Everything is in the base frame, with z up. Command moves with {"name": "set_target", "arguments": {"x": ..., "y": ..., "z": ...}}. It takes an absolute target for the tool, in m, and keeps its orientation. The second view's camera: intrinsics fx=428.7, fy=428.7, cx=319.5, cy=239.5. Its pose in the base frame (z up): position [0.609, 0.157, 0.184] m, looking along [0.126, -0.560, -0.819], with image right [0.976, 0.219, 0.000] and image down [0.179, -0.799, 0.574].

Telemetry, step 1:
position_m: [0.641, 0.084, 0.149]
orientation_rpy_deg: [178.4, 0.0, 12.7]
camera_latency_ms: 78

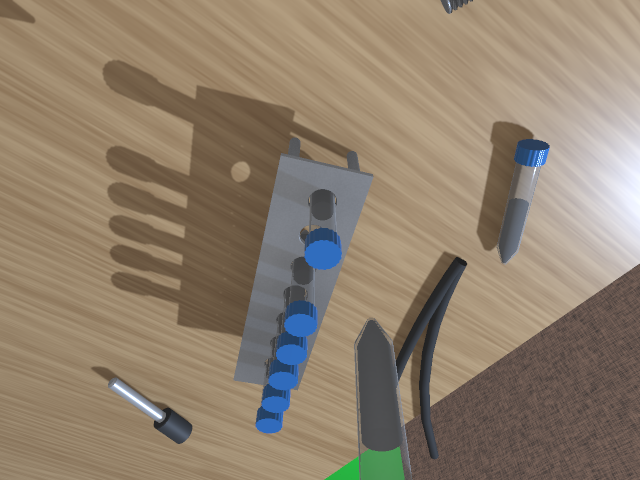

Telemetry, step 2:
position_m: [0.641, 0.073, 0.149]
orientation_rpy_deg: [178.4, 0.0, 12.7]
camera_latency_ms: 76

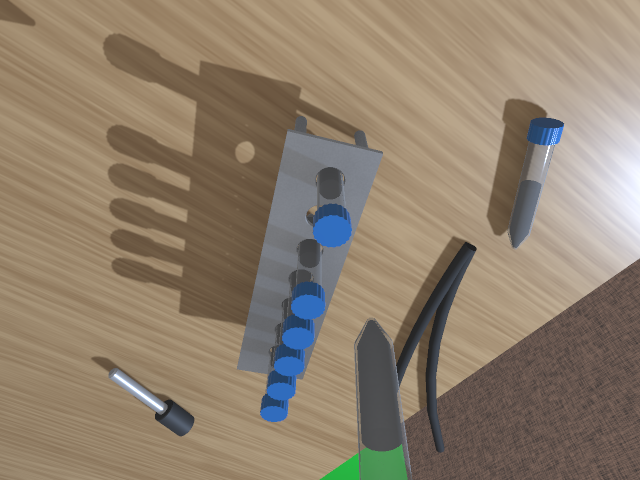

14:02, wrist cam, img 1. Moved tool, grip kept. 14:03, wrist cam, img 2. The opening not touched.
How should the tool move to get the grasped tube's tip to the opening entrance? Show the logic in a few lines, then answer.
Now at [0.641, 0.073, 0.149]
Move by [-0.013, -0.010, -0.067]
x: 0.641 - 0.013 = 0.628
y: 0.073 - 0.010 = 0.063
z: 0.149 - 0.067 = 0.082
=> {"name": "set_target", "arguments": {"x": 0.628, "y": 0.063, "z": 0.082}}
